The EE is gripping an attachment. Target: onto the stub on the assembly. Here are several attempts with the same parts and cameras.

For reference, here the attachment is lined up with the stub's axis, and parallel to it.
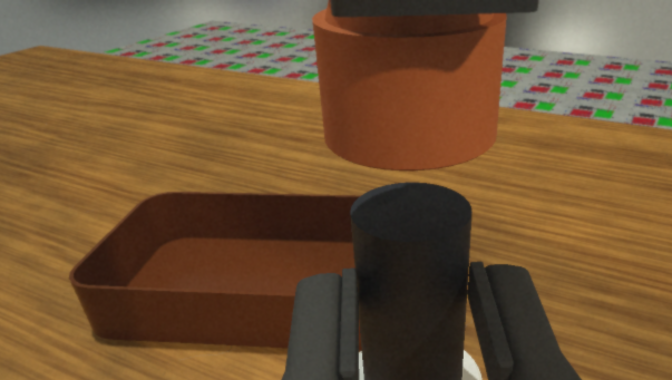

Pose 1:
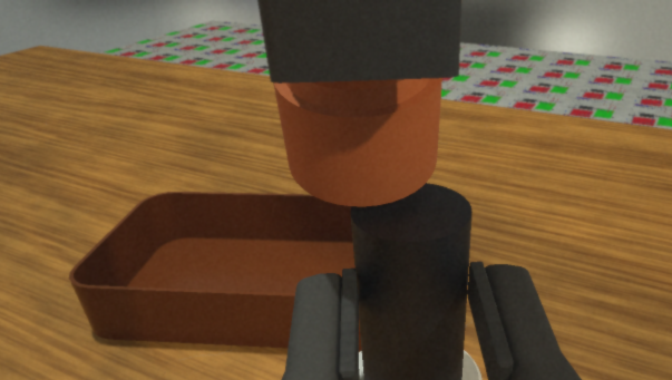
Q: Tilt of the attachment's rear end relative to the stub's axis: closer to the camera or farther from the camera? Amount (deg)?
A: 14° closer
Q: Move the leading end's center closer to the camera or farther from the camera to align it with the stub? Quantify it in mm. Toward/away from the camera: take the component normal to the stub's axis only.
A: 9.2 mm closer
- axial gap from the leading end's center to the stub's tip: 3.9 mm
